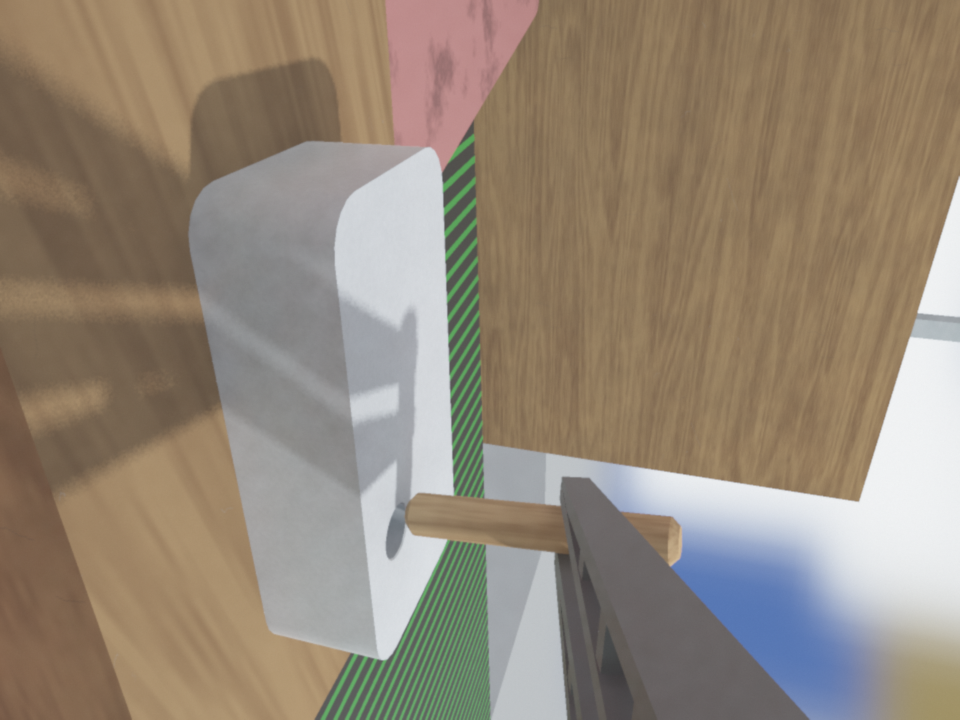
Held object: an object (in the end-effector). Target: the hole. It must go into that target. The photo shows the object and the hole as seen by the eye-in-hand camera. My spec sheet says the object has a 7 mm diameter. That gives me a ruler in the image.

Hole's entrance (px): (397, 531)
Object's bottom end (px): (411, 513)
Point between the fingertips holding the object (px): (571, 520)
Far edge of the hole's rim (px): (405, 532)
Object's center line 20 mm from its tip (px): (528, 525)
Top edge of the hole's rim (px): (402, 504)
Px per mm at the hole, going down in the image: 6.4
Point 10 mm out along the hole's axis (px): (455, 542)
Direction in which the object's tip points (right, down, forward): [-0.93, -0.02, 0.37]
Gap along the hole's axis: 1.5 mm
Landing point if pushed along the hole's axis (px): (402, 511)
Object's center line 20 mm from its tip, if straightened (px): (531, 535)
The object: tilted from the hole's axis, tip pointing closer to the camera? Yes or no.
No
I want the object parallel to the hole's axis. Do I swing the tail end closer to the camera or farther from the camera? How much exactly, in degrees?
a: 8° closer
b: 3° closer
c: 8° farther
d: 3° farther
c
